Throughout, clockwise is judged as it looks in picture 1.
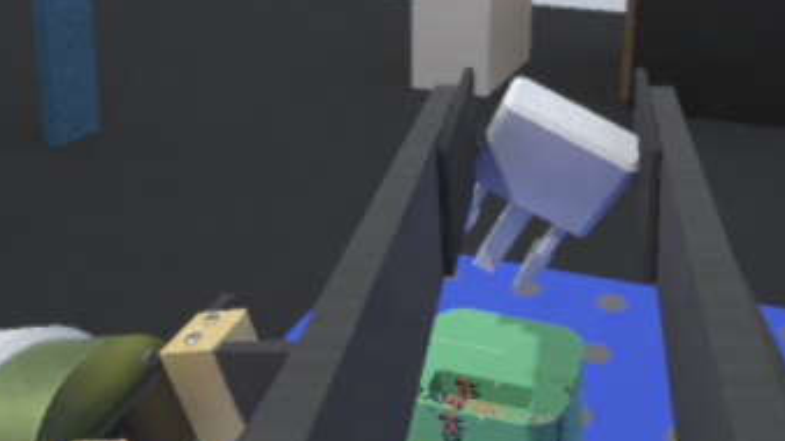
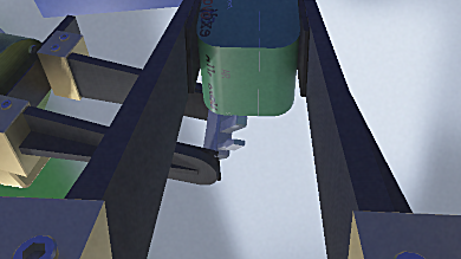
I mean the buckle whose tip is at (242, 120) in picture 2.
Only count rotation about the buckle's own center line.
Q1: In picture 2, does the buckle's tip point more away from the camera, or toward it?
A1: Toward

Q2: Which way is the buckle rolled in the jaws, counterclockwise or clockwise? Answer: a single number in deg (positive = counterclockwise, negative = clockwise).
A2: -17

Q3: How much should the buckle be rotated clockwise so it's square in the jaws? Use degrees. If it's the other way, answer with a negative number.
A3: -17

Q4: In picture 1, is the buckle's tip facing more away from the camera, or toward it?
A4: Away
